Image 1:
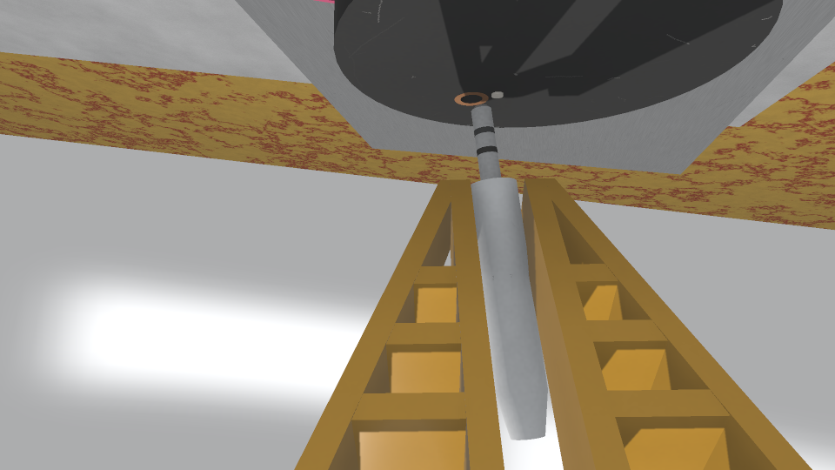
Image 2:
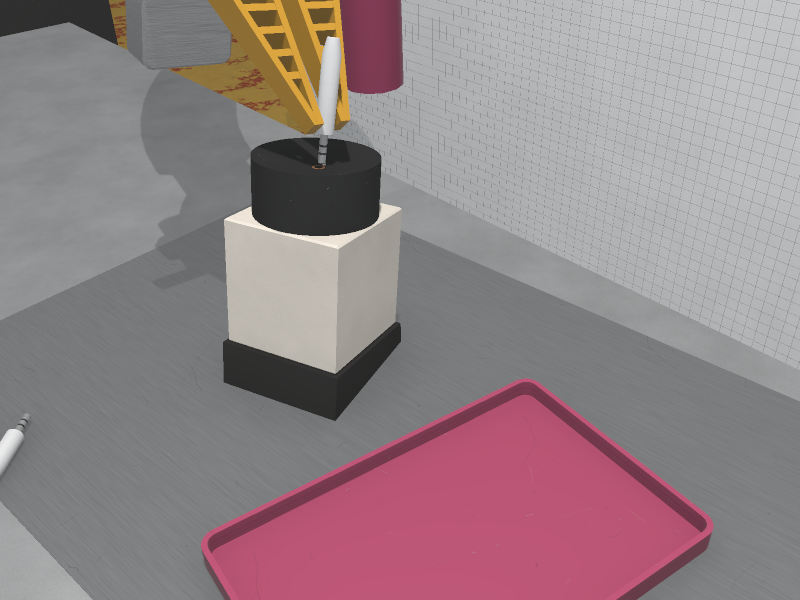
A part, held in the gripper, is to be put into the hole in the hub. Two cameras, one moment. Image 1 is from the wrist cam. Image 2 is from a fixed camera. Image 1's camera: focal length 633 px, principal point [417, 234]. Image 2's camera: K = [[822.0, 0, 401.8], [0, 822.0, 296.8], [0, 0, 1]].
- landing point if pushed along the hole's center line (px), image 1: [480, 98]
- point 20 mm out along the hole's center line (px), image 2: [319, 123]
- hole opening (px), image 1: [471, 98]
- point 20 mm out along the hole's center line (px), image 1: [474, 211]
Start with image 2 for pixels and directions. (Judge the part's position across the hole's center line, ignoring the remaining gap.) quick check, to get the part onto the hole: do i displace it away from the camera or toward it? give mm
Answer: toward the camera, 0.9 mm
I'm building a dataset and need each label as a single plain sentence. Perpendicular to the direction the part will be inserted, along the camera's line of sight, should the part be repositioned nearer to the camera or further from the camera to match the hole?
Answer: It should be repositioned nearer to the camera.
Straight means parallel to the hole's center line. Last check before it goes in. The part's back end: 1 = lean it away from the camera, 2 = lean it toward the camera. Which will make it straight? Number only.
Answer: 2
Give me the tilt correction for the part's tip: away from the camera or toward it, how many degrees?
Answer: Away from the camera, 4°
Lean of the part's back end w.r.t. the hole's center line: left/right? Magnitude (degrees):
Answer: right, 5 deg
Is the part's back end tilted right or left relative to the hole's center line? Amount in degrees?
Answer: right, 5 deg
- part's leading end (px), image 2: [321, 163]
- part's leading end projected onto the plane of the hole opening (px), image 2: [321, 166]
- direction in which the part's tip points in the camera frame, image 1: [-0.11, -0.98, 0.19]
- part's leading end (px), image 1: [480, 107]
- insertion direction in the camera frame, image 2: [-0.06, 0.90, 0.44]
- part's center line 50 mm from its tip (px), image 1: [523, 403]
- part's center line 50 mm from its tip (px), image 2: [332, 50]
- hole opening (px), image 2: [318, 167]
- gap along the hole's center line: 1.6 mm
